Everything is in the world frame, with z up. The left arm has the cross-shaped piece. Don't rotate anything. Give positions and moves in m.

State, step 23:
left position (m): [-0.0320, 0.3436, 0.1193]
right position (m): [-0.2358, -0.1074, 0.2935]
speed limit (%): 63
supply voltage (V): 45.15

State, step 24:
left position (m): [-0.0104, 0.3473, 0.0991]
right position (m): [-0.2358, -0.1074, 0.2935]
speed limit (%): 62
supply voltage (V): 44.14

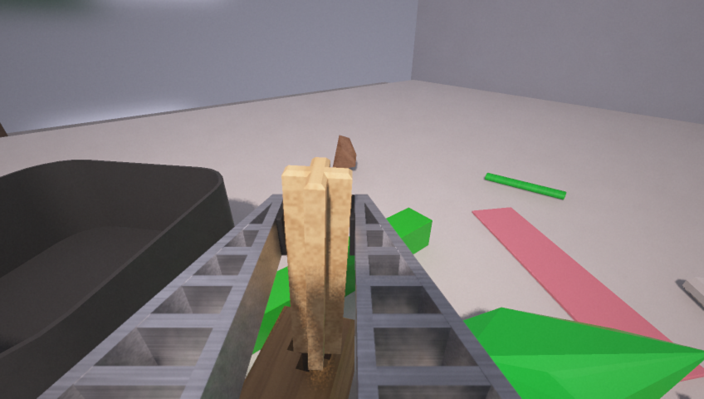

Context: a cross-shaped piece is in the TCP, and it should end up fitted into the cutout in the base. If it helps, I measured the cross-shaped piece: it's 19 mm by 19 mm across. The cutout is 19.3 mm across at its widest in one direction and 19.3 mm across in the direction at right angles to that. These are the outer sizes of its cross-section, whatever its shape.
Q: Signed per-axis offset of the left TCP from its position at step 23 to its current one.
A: [0.0216, 0.0037, -0.0202]

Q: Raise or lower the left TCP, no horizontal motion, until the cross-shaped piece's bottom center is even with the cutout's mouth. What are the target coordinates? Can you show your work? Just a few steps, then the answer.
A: Now at [-0.0104, 0.3473, 0.0991]
Move by [0.0000, 0.0000, -0.0046]
x: -0.0104 + 0.0000 = -0.0104
y: 0.3473 + 0.0000 = 0.3473
z: 0.0991 - 0.0046 = 0.0945
Final answer: [-0.0104, 0.3473, 0.0945]

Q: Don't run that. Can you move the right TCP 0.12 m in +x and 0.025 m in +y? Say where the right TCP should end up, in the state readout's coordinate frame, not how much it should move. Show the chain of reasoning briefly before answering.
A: Now at [-0.2358, -0.1074, 0.2935]
Move by [0.1200, 0.0250, 0.0000]
x: -0.2358 + 0.1200 = -0.1158
y: -0.1074 + 0.0250 = -0.0824
z: 0.2935 + 0.0000 = 0.2935
Final answer: [-0.1158, -0.0824, 0.2935]
